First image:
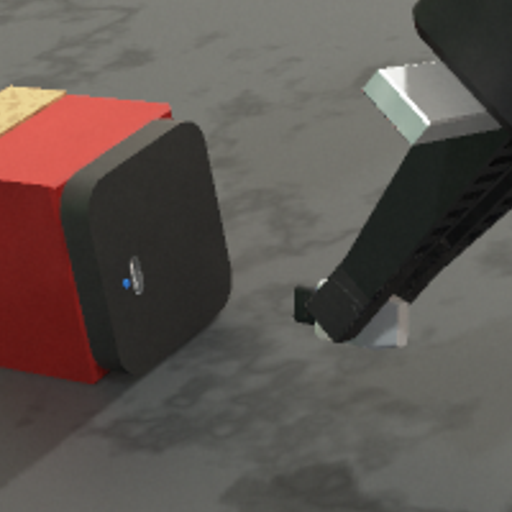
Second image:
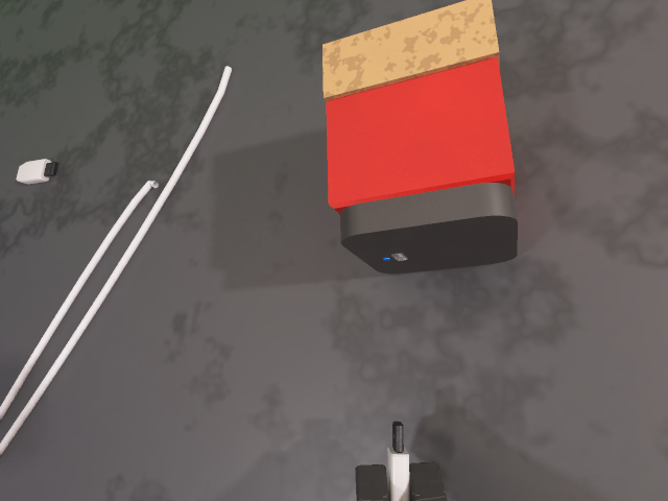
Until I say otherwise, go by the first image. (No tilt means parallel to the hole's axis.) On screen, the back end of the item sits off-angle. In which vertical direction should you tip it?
Up

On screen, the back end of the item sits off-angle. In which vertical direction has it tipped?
Down

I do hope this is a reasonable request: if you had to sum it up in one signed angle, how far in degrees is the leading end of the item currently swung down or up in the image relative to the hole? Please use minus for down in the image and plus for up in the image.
+2.2°

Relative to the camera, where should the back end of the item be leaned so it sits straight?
Away from the camera

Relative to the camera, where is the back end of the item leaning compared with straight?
Toward the camera

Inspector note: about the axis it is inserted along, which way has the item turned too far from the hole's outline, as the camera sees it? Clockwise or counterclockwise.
clockwise

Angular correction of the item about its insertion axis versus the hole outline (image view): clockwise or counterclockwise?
counterclockwise

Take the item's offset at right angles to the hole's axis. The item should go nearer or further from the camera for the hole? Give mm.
Further, 3.6 mm.

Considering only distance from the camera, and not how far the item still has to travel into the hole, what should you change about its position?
Move it farther from the camera

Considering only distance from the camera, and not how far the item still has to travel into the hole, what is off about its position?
It is too close to the camera
